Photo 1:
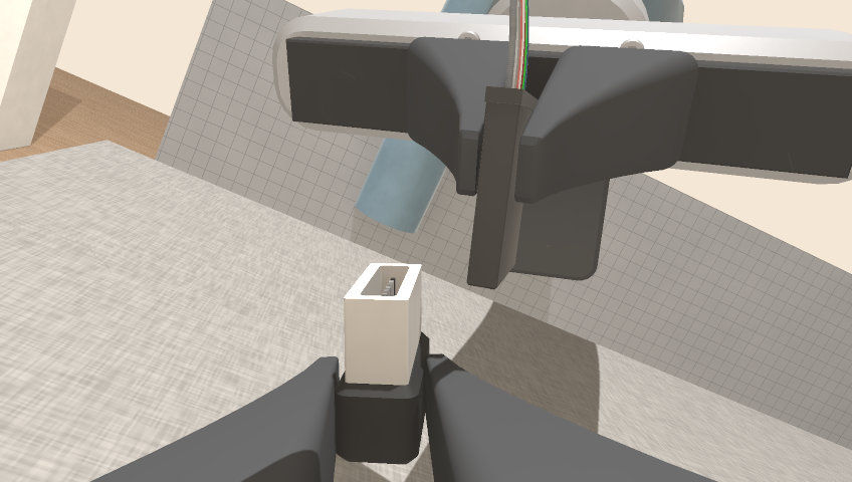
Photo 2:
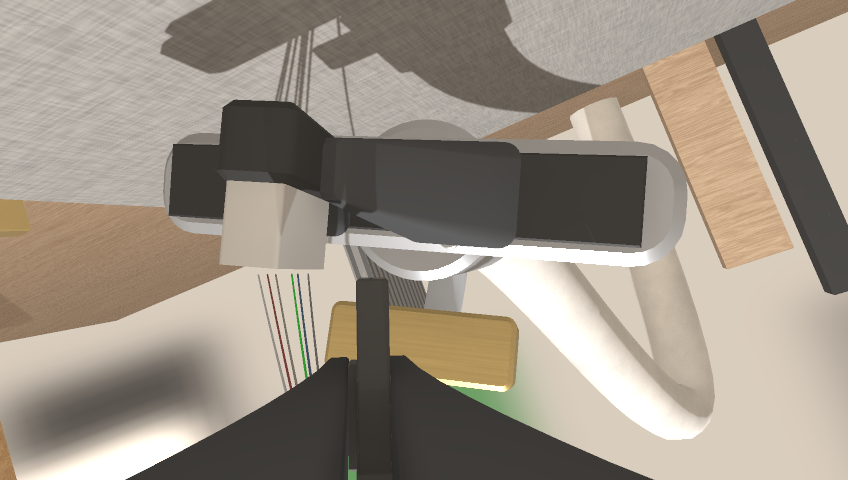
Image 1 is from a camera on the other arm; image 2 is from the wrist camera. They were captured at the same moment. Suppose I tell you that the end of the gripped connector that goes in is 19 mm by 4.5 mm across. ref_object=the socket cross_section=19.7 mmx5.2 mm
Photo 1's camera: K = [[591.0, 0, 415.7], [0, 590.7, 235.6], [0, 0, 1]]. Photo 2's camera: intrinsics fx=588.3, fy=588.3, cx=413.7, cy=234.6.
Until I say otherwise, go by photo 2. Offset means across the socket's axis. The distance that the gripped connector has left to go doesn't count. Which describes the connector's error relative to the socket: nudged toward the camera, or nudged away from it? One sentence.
It's nudged toward the camera.
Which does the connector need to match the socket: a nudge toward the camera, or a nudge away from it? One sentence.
It needs a nudge away from the camera.
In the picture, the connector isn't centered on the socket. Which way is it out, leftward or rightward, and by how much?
Rightward, 14.8 mm
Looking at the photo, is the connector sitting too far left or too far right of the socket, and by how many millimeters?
Too far right, 14.8 mm
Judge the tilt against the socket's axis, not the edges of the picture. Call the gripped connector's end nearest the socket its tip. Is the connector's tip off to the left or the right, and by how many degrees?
The left, 5°
